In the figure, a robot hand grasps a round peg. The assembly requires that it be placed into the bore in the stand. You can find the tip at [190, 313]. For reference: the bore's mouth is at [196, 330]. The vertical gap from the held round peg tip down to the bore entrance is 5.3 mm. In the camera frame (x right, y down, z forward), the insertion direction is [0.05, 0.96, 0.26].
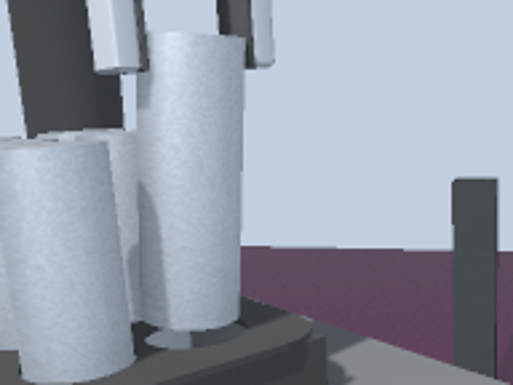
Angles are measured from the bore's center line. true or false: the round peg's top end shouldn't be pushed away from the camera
false
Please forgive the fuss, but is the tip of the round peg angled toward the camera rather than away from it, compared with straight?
No
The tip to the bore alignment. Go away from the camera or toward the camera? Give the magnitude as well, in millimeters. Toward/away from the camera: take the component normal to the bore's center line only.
Can't tell exactly from this view: somewhere between 10.0 mm toward and 2.0 mm away. I'd look again from closer, or from another side.
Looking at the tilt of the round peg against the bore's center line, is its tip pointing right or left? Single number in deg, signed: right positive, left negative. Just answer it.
-6
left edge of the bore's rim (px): [143, 336]
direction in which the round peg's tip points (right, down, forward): [-0.05, 0.96, 0.28]
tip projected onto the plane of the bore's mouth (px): [191, 330]
